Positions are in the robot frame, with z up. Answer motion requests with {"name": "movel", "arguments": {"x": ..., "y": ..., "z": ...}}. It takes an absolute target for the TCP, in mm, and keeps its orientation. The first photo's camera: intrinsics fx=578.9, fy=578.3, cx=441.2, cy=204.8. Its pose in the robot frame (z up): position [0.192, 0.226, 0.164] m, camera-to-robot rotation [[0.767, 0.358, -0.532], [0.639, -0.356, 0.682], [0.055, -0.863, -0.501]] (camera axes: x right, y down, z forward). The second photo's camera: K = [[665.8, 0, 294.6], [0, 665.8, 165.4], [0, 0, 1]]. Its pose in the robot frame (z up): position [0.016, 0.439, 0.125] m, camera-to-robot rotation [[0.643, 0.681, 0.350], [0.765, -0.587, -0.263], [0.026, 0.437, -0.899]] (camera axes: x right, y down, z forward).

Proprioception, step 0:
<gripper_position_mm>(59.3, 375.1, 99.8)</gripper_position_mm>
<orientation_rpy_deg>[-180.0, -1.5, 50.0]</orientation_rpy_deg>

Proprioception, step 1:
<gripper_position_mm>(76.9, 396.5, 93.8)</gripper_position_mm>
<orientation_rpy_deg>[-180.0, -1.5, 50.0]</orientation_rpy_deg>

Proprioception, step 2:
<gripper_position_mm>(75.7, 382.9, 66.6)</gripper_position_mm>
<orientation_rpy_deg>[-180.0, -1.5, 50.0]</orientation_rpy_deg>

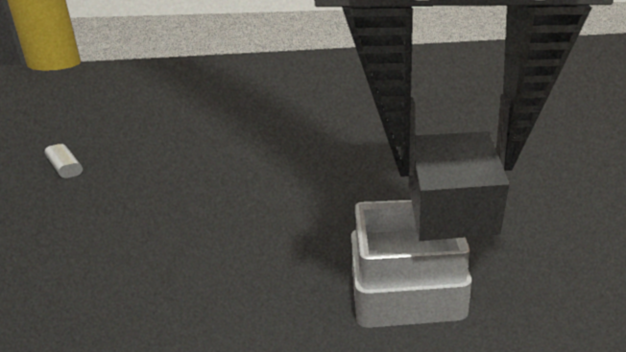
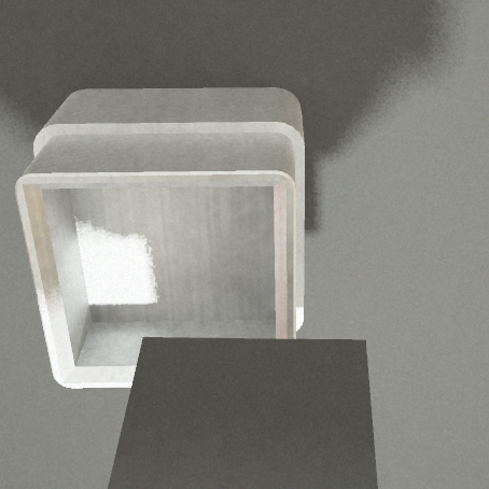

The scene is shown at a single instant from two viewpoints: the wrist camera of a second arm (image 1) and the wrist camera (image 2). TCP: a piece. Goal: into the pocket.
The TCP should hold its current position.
{"name": "movel", "arguments": {"x": 75.7, "y": 382.9, "z": 66.6}}
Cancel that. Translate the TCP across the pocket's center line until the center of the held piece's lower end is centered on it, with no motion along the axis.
{"name": "movel", "arguments": {"x": 57.2, "y": 378.3, "z": 66.6}}
